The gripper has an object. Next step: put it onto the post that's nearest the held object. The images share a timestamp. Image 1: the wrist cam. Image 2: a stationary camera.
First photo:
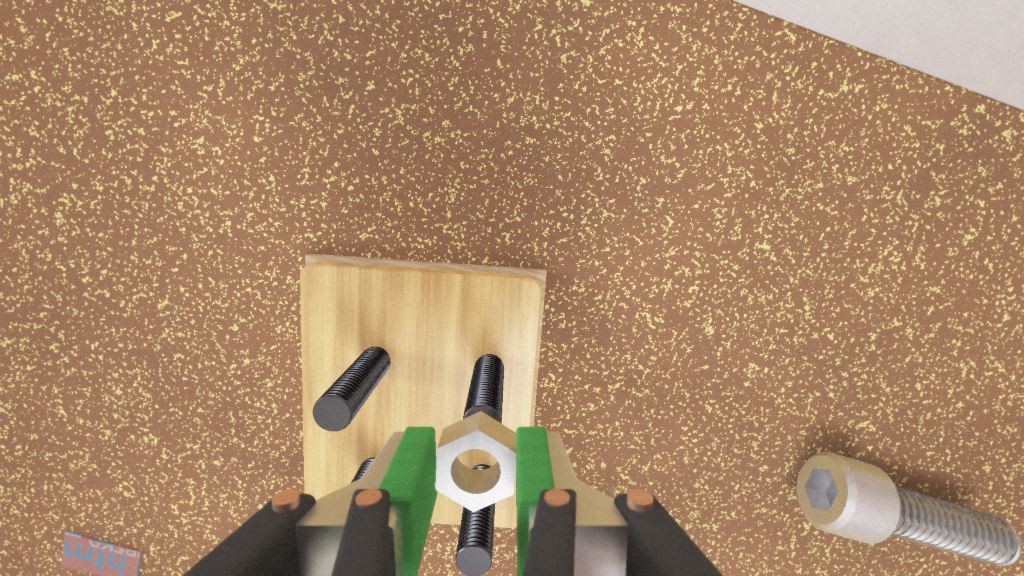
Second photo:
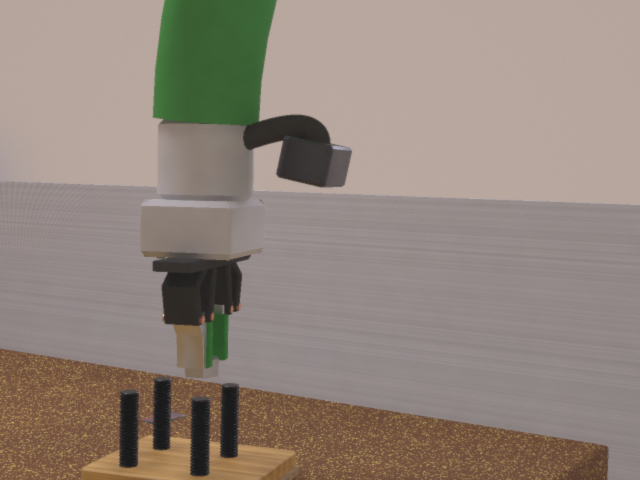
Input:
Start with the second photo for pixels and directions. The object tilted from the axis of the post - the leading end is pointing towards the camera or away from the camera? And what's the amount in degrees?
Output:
0°

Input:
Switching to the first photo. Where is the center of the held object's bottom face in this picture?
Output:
(478, 449)

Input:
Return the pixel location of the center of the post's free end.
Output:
(482, 423)

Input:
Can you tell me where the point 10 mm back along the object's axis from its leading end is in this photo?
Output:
(475, 471)

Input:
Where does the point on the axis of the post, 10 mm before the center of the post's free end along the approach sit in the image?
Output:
(479, 441)

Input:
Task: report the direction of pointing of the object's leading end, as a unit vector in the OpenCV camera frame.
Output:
[0.00, -0.20, 0.98]

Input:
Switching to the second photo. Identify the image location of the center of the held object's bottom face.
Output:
(201, 374)

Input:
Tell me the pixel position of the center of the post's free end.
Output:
(200, 398)

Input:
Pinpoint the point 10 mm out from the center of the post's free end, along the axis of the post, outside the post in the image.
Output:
(201, 381)

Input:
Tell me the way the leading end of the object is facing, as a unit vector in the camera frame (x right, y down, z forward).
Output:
[-0.02, 1.00, 0.06]

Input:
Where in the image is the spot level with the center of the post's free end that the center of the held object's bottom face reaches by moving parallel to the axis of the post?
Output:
(200, 398)

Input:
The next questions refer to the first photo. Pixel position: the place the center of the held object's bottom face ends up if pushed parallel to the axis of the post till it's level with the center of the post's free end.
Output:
(482, 423)

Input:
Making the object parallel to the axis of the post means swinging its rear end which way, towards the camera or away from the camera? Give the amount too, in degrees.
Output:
0°
